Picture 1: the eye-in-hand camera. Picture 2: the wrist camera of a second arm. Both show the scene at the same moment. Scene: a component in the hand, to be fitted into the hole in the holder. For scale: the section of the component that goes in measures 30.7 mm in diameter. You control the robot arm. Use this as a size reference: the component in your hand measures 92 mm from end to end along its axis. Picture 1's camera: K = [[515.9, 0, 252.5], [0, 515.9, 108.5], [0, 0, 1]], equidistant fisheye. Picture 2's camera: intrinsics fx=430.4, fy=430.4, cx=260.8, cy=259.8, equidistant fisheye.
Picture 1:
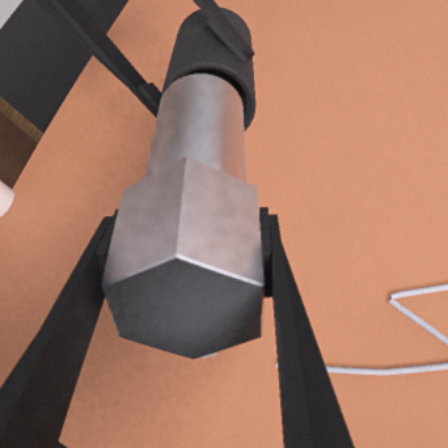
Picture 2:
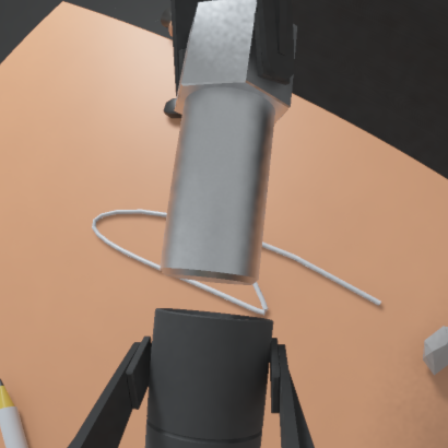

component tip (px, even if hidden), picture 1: (201, 108)
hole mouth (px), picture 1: (207, 106)
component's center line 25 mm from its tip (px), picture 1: (198, 148)
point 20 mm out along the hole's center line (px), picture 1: (205, 134)
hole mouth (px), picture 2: (214, 314)
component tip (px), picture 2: (208, 280)
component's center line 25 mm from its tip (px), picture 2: (217, 201)
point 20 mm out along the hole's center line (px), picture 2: (220, 252)
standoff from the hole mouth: 10.5 mm
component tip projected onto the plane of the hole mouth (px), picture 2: (205, 313)
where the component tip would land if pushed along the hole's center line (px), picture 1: (203, 95)
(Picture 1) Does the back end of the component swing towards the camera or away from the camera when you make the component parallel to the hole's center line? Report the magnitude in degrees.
1 degree towards
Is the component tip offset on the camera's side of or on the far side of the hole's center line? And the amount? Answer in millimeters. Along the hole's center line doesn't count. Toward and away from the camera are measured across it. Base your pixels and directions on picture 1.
4.9 mm to the camera's side
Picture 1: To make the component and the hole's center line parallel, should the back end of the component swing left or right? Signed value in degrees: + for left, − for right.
+1
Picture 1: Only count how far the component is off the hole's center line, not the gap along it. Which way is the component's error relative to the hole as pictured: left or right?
Left
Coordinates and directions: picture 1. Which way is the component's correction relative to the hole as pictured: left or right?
Right
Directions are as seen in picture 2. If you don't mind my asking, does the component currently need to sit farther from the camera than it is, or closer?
farther
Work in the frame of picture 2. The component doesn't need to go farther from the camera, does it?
Yes, it does.
